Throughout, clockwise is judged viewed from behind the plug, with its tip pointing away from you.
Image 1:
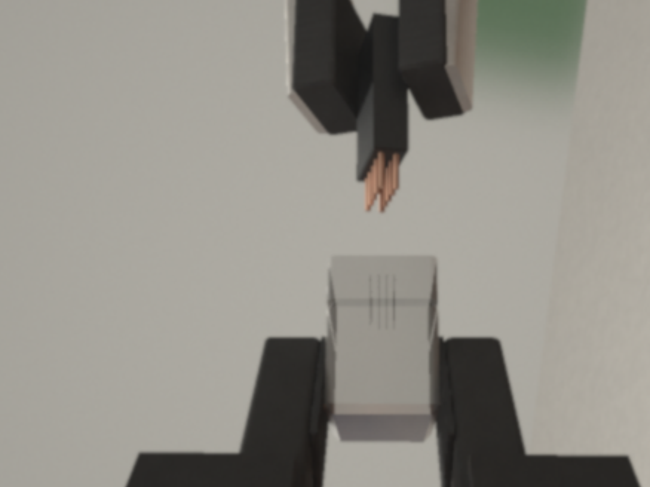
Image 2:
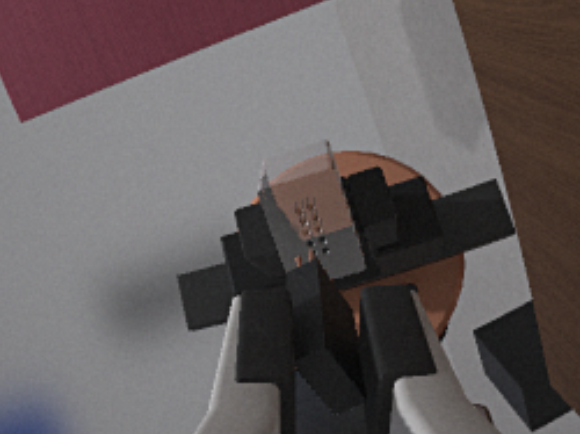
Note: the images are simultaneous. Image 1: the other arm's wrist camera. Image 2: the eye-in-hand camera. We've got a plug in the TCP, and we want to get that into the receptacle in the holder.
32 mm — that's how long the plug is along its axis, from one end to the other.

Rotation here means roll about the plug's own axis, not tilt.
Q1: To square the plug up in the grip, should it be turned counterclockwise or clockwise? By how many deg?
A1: 31° clockwise
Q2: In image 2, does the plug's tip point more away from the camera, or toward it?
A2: away
